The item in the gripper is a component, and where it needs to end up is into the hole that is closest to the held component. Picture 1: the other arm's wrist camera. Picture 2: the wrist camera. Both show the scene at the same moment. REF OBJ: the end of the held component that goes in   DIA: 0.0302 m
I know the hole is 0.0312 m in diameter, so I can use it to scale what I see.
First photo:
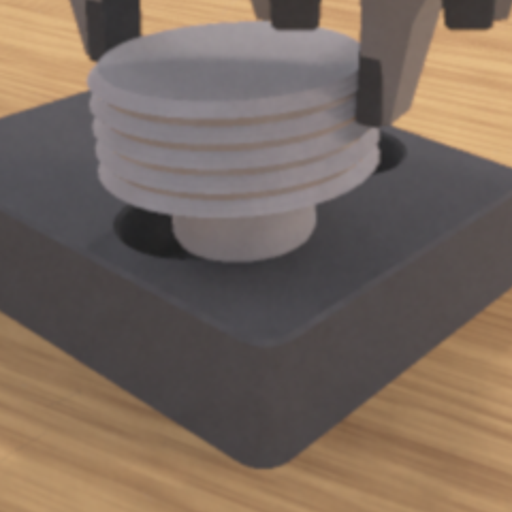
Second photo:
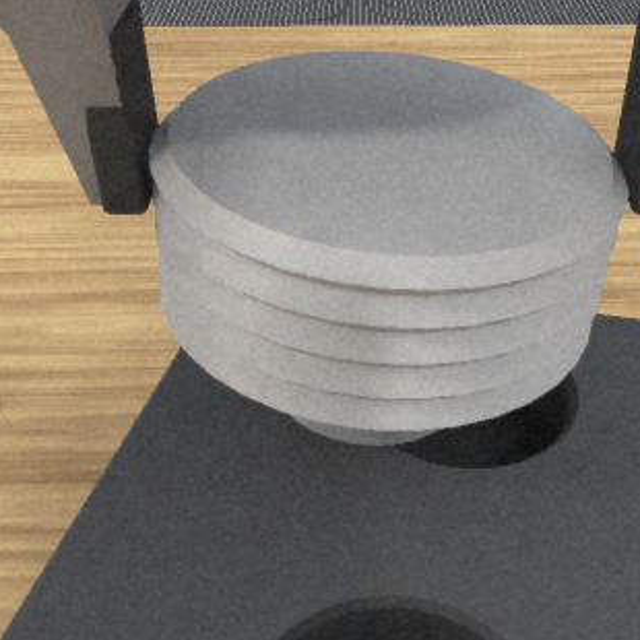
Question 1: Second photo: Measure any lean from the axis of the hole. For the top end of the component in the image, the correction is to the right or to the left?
left
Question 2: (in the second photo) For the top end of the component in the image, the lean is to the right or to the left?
right
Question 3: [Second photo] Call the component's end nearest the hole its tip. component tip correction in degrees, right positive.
4
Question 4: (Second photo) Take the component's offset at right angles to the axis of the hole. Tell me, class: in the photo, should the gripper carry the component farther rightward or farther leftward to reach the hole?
It should carry it farther rightward.
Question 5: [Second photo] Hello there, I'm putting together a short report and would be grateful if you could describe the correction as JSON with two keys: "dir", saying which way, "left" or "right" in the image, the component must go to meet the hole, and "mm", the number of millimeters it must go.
{"dir": "right", "mm": 14.5}
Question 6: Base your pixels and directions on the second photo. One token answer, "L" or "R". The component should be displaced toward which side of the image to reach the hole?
R
